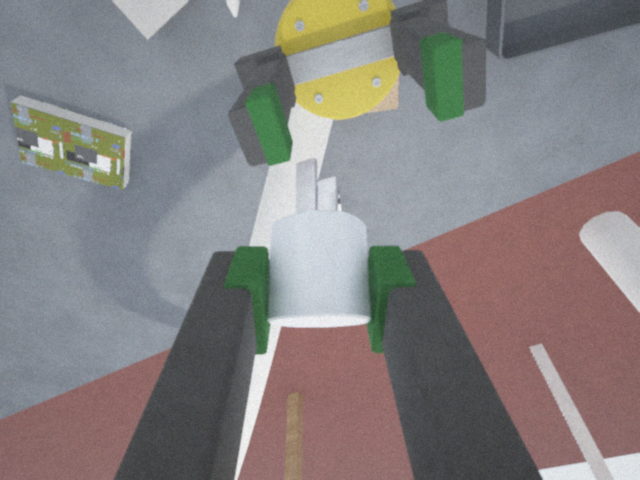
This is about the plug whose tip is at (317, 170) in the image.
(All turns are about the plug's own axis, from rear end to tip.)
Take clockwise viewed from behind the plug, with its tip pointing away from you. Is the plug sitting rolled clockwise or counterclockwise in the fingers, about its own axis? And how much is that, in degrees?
Counterclockwise, 31°
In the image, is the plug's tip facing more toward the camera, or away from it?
Away
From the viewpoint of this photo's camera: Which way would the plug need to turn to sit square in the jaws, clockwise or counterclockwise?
Clockwise
